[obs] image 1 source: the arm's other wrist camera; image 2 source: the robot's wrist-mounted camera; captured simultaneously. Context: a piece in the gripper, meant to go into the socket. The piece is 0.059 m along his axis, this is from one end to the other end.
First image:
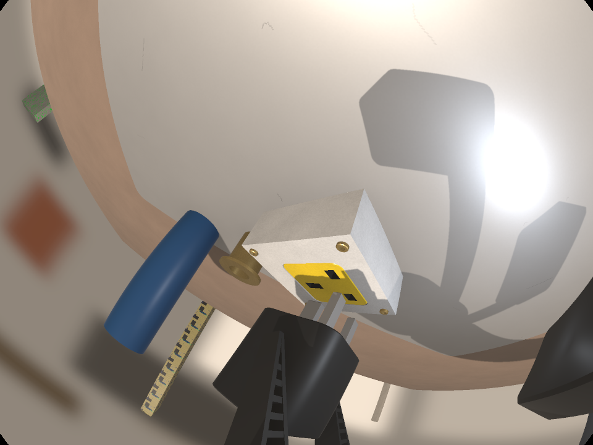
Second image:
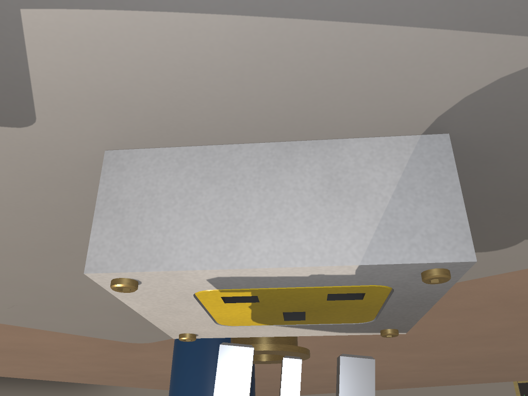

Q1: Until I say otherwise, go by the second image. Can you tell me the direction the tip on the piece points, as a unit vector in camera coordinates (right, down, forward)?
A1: [0.09, -0.92, 0.39]
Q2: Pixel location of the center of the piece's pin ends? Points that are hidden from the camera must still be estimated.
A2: [293, 354]
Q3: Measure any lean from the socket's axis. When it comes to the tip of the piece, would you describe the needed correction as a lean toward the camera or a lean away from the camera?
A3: Away
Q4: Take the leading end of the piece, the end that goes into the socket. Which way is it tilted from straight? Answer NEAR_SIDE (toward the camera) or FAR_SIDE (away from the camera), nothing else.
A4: NEAR_SIDE
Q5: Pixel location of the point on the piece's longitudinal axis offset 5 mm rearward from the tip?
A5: [291, 380]
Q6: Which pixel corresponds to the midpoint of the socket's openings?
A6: [293, 309]
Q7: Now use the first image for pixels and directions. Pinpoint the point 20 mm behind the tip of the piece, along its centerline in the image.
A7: [310, 341]
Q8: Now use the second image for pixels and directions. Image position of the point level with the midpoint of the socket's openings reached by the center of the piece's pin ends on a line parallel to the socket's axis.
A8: [291, 301]
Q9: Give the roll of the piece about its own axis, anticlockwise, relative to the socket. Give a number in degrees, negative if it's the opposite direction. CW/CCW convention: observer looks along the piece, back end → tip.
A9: -4.6
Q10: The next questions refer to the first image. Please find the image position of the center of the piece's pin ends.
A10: [329, 305]
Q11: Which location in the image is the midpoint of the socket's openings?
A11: [325, 286]
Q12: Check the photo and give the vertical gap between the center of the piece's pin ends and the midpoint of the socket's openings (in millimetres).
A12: 10.9
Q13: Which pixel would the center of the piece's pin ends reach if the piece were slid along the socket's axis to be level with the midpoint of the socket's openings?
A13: [336, 286]
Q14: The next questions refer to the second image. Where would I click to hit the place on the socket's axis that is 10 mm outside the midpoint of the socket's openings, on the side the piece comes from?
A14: [295, 354]
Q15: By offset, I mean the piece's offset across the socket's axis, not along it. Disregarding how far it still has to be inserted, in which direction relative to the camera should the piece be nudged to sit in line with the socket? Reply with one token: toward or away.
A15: away
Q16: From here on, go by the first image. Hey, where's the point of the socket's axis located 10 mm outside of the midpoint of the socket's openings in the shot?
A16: [319, 303]
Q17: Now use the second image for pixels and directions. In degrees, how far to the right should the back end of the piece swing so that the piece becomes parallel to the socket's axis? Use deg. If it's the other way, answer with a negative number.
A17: 5.8
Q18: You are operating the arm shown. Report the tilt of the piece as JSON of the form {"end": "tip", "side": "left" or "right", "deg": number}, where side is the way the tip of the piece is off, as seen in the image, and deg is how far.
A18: {"end": "tip", "side": "right", "deg": 5.8}
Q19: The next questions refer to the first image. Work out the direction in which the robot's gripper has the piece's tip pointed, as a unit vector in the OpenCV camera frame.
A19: [0.48, -0.64, 0.60]
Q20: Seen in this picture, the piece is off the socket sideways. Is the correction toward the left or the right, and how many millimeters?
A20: Toward the left, 5.2 mm
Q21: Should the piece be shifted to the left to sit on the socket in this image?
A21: Yes
